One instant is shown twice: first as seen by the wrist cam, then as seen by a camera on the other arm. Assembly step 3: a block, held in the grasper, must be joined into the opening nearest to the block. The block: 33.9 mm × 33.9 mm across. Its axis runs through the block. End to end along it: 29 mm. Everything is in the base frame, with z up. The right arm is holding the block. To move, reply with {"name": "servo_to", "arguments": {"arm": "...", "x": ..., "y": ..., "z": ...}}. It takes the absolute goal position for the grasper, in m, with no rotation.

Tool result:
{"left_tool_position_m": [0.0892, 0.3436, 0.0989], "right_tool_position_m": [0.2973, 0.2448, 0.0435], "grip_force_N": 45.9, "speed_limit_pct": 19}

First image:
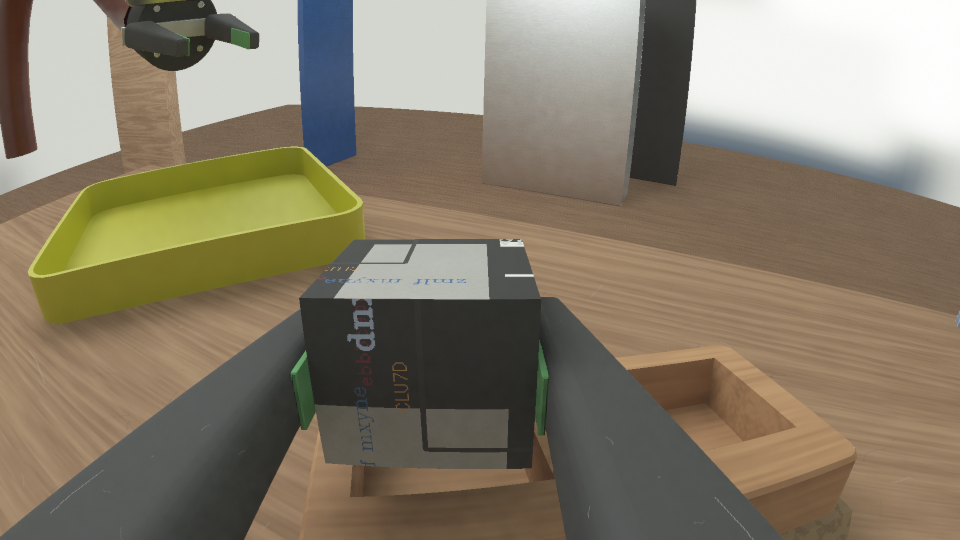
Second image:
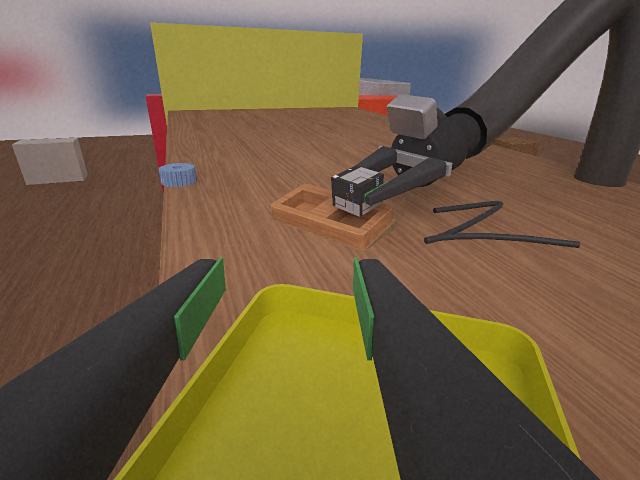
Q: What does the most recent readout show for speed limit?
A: 19%
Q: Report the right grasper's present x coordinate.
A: 0.2973
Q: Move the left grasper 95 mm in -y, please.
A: {"name": "servo_to", "arguments": {"arm": "left", "x": 0.0892, "y": 0.2486, "z": 0.0989}}
